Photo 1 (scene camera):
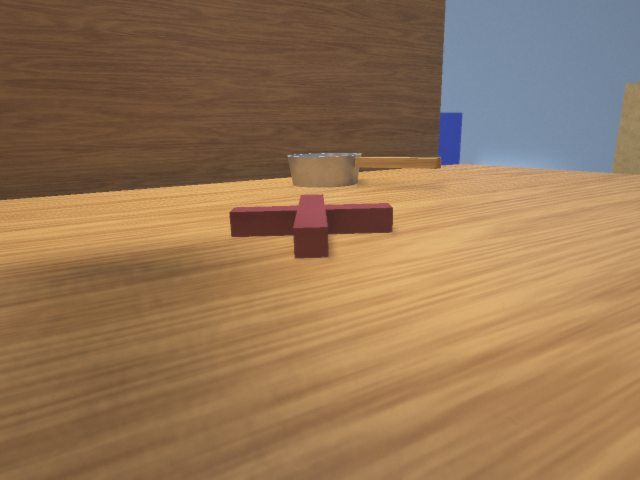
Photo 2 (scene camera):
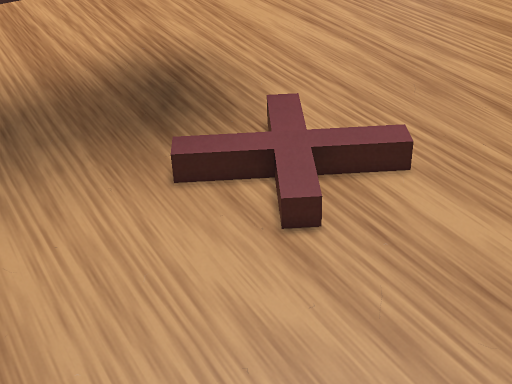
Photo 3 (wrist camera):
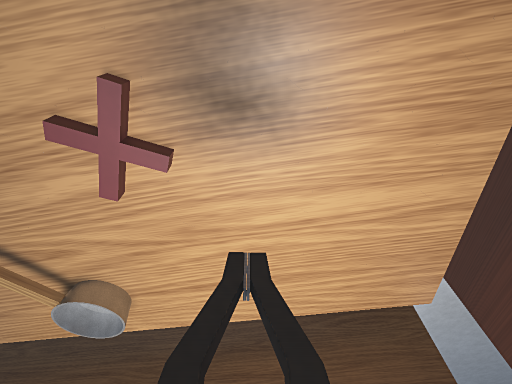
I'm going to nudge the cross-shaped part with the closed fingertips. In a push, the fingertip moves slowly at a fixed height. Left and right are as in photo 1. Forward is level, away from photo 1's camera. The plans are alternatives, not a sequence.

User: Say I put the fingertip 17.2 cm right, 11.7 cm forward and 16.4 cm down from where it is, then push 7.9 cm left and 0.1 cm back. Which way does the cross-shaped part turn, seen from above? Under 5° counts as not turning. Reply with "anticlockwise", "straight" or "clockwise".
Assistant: anticlockwise

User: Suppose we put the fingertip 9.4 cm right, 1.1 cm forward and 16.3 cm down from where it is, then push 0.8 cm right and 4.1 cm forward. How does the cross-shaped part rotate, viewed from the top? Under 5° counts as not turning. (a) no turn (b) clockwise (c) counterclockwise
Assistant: b

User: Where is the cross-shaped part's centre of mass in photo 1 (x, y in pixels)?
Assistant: [311, 219]

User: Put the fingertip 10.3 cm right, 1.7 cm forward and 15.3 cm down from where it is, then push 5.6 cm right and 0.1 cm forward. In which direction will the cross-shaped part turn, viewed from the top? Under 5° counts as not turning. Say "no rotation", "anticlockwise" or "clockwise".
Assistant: anticlockwise

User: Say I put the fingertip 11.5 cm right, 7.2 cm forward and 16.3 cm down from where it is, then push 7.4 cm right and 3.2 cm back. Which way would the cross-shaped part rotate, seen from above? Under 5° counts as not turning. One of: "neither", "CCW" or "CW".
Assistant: CW

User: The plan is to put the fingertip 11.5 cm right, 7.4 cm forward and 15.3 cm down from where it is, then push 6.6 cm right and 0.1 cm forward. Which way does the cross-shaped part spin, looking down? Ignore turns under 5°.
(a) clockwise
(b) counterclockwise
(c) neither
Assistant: a

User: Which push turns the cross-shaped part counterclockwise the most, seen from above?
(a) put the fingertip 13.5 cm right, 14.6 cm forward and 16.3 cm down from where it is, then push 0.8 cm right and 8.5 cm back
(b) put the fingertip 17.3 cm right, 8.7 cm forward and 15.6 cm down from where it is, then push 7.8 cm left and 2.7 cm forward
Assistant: (b)

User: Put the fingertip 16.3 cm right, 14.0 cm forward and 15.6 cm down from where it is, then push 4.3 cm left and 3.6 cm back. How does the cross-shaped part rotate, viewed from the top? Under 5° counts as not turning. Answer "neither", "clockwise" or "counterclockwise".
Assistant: counterclockwise

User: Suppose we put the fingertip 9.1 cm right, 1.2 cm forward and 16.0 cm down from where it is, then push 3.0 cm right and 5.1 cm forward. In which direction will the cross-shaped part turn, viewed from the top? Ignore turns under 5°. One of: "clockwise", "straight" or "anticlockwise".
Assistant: clockwise
